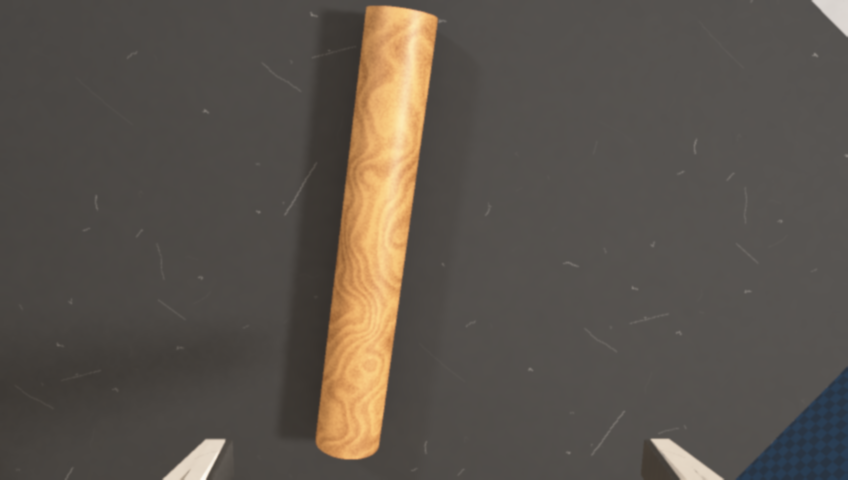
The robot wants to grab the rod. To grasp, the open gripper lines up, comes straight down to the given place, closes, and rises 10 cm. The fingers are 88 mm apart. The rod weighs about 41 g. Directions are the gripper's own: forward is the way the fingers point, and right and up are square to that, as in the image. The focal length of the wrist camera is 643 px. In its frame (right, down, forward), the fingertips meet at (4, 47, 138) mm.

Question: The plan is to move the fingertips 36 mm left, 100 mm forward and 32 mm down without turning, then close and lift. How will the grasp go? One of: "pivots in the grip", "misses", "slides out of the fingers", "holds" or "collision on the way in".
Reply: holds

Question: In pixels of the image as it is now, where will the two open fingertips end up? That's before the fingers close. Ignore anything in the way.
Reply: (207, 392) and (443, 393)

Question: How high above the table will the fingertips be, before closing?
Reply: 9 mm

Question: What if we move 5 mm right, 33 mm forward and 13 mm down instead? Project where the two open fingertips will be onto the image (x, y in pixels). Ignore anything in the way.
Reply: (284, 436) and (609, 436)

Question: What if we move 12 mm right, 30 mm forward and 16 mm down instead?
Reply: (312, 453) and (640, 453)

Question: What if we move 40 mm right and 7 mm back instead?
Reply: (423, 474) and (840, 472)

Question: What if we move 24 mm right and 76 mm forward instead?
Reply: (365, 335) and (629, 337)
